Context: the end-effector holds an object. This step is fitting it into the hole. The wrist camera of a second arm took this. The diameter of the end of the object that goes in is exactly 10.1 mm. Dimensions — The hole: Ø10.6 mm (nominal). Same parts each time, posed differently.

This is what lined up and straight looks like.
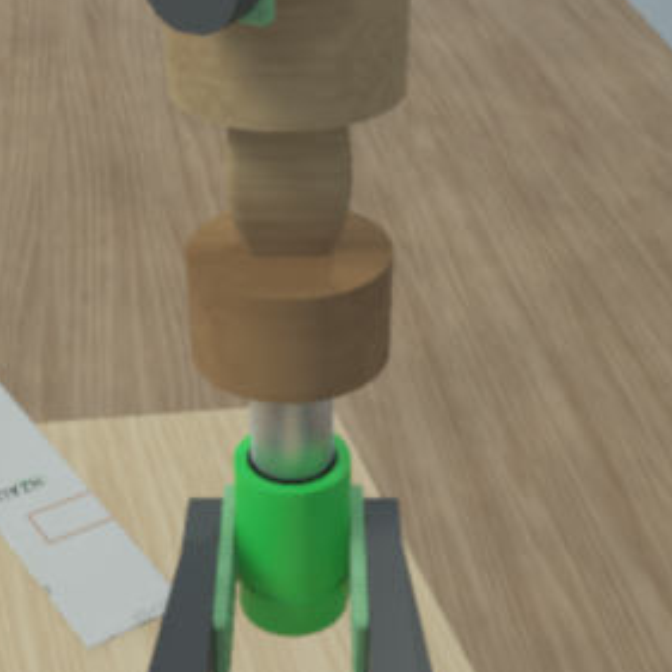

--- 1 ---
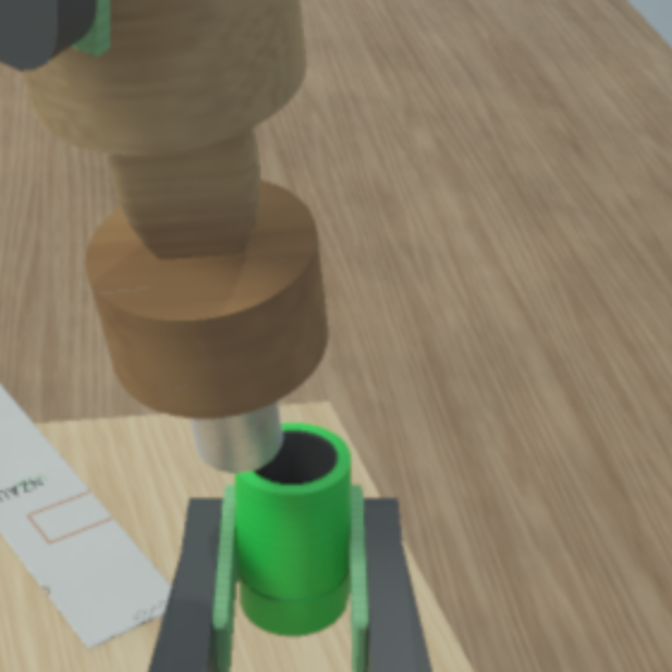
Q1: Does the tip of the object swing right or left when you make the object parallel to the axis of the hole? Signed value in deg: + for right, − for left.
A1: -6
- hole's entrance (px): (292, 456)
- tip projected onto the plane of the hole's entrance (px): (242, 497)

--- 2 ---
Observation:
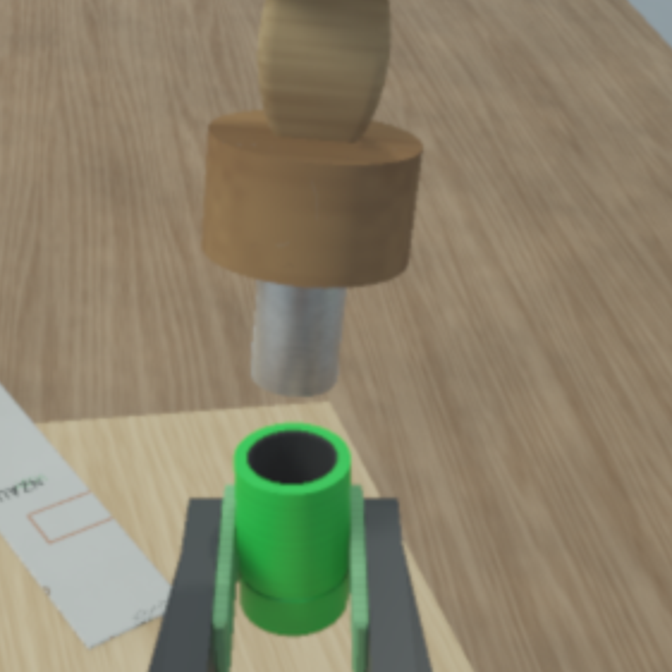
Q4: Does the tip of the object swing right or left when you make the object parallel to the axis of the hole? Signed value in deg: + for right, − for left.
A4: 5
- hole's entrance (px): (292, 456)
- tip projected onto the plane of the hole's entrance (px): (294, 469)

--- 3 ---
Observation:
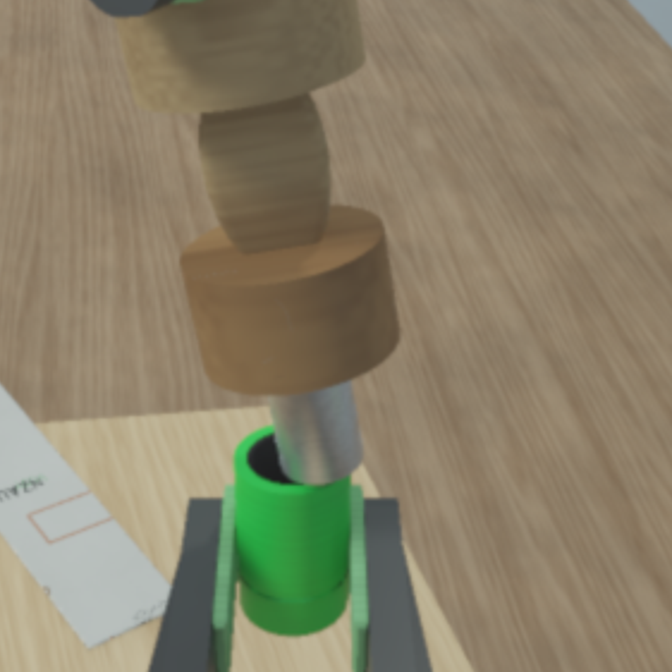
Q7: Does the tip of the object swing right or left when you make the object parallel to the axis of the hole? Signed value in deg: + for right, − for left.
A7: -9
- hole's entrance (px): (292, 456)
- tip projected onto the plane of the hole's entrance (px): (323, 469)

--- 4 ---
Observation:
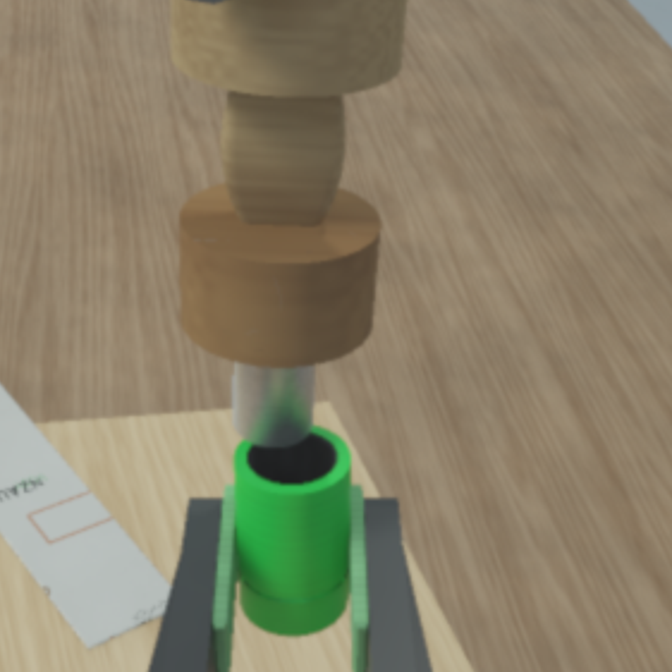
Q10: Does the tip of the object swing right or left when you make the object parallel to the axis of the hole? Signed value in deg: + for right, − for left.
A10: 3
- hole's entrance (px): (292, 456)
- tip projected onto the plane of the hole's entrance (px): (273, 432)

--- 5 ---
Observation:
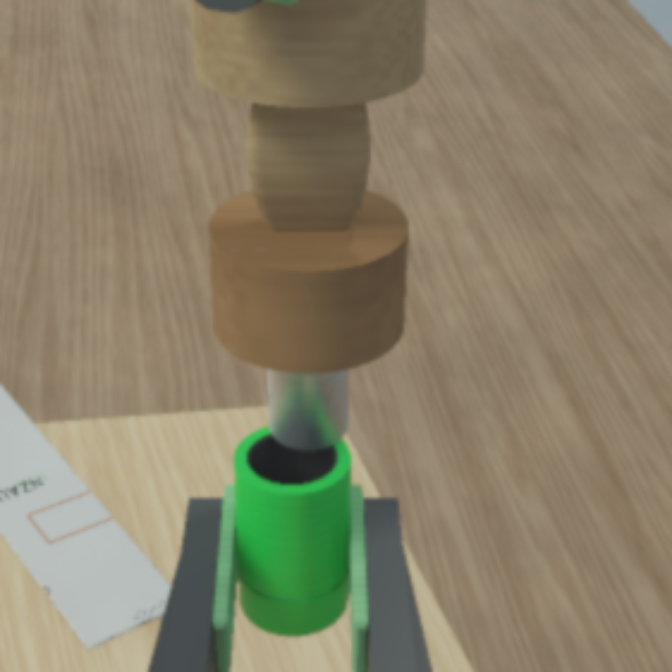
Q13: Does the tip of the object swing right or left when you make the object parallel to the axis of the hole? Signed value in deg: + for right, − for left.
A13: 0
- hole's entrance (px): (292, 456)
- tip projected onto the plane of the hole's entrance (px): (308, 429)

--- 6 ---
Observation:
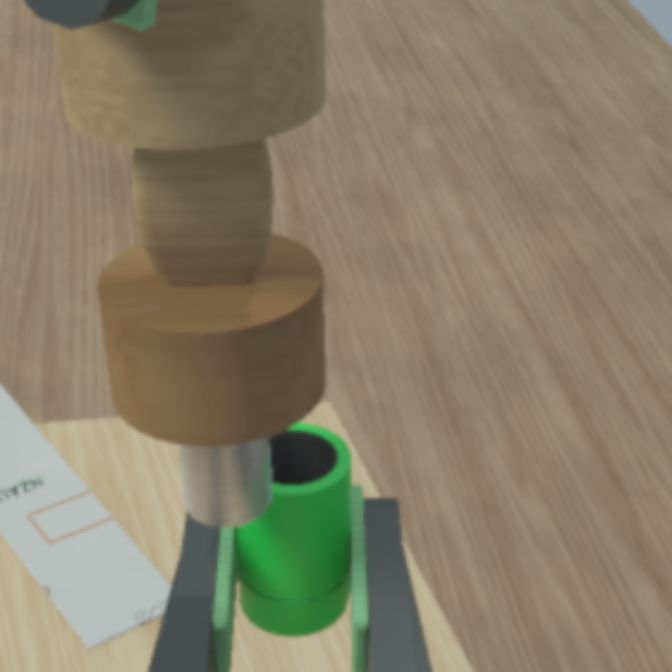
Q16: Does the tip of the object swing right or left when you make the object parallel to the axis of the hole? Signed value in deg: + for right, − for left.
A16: -2
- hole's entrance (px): (292, 456)
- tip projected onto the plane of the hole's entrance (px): (229, 518)

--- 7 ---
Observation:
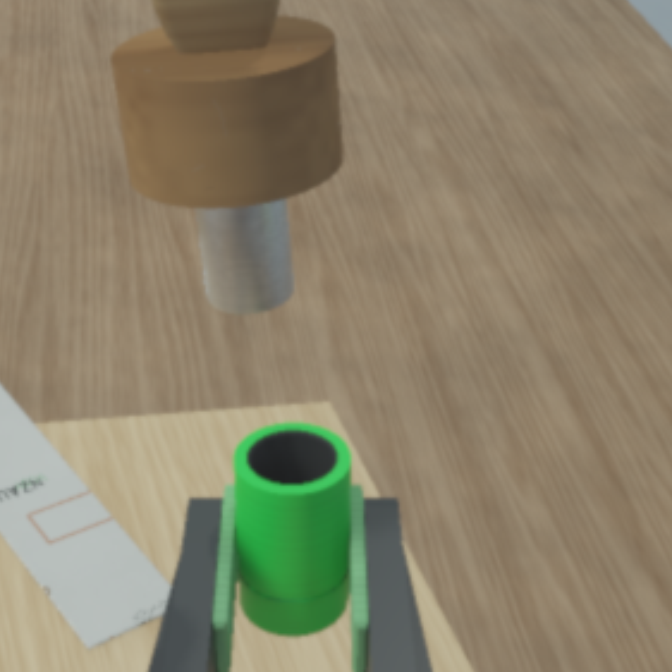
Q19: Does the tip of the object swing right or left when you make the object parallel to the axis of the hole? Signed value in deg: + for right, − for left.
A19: -4
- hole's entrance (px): (292, 456)
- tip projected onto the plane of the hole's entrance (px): (256, 454)
